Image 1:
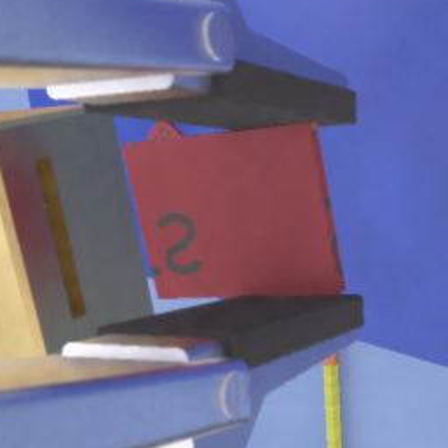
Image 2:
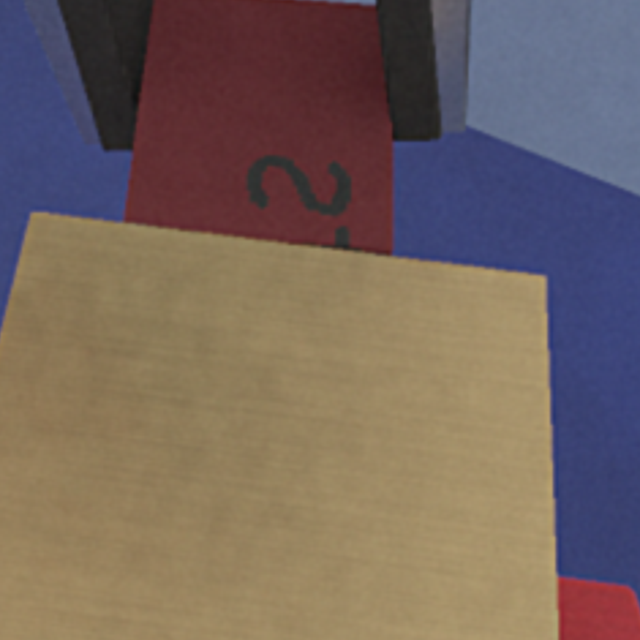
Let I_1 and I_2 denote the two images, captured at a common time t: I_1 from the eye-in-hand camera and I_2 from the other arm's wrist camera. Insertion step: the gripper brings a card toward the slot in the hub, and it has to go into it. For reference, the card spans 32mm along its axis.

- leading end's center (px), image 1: [143, 222]
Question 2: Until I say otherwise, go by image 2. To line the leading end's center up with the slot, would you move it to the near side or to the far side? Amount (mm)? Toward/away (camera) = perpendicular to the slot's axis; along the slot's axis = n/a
5.9 mm to the near side
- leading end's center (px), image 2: [256, 245]
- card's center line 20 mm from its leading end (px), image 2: [267, 85]
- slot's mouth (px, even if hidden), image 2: [261, 301]
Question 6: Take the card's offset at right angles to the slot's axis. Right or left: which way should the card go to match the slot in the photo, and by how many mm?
Right, 0.9 mm
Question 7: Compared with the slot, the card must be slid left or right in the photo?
Right
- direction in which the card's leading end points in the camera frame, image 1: [-0.92, 0.04, 0.38]
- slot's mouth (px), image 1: [61, 239]
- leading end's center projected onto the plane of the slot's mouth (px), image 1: [87, 223]
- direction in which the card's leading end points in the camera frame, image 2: [-0.08, 0.75, -0.66]
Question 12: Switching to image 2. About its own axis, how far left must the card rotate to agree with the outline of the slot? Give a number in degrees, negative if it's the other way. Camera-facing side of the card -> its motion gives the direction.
0
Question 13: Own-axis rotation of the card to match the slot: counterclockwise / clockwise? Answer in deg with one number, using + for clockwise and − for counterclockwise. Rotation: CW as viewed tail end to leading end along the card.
0
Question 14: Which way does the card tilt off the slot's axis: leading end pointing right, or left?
right
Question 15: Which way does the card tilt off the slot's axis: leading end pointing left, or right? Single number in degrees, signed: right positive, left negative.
3
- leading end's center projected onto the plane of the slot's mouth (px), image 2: [244, 343]
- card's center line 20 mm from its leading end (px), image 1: [254, 214]
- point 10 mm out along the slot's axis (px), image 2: [272, 209]
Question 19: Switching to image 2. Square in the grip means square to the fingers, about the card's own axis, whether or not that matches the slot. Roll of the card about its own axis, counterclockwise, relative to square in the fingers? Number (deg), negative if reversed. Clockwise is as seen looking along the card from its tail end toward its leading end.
13
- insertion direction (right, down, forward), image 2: [-0.12, 0.73, -0.67]
